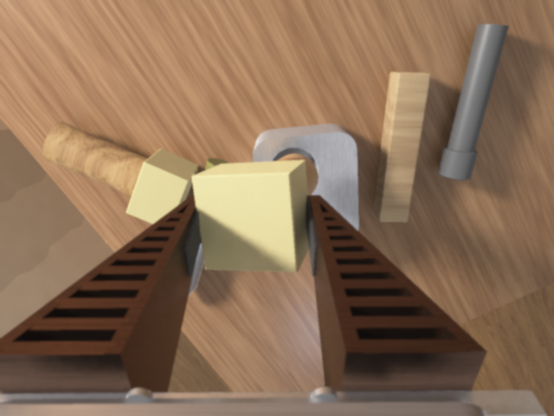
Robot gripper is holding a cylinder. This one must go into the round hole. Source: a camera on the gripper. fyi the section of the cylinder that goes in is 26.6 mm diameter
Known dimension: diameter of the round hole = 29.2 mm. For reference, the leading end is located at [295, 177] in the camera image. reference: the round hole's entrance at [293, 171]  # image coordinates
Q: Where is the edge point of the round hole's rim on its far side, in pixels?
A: [297, 193]

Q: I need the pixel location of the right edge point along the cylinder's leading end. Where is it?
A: [318, 174]

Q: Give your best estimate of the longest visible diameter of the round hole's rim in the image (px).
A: 47 px

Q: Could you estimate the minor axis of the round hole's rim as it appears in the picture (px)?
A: 45 px

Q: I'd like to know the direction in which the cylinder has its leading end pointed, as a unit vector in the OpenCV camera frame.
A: [0.26, -0.27, 0.93]

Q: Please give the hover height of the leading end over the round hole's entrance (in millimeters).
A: 19.8 mm

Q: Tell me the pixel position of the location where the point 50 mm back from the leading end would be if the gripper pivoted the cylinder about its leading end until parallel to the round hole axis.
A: [300, 209]

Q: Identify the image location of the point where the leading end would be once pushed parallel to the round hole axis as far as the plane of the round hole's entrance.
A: [293, 167]

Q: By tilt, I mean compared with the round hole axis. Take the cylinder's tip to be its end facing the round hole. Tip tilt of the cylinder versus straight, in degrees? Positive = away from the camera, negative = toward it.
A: +7.8°

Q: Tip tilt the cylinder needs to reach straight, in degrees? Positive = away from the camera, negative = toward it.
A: -7.8°

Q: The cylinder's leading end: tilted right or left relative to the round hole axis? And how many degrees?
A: Right, 13.8 degrees

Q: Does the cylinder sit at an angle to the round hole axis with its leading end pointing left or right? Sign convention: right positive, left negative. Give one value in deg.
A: +13.8

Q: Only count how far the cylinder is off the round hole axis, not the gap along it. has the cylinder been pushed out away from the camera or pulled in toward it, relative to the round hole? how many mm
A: pulled in toward the camera, 2.2 mm

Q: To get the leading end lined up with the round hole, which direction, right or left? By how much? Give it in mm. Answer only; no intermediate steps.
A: Left, 0.4 mm

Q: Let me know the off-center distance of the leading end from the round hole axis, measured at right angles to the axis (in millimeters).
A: 2.2 mm
